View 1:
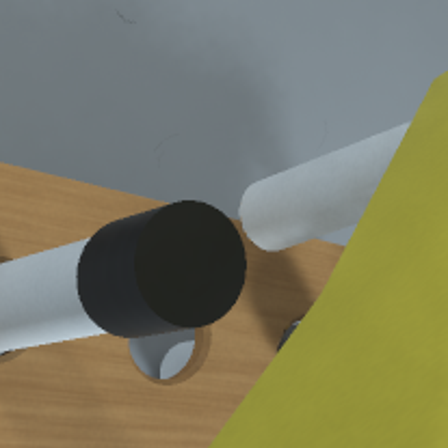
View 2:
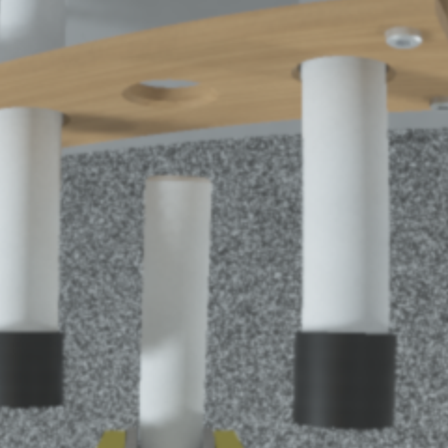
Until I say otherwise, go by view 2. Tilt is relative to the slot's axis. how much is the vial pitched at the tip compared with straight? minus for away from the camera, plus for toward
+8°

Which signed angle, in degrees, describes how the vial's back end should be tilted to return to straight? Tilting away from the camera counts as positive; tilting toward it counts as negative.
-8°

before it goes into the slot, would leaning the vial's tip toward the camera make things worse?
yes

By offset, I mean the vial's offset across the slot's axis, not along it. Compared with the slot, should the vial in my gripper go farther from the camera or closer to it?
It should go closer to the camera.

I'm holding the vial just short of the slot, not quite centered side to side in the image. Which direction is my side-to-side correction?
Leftward.
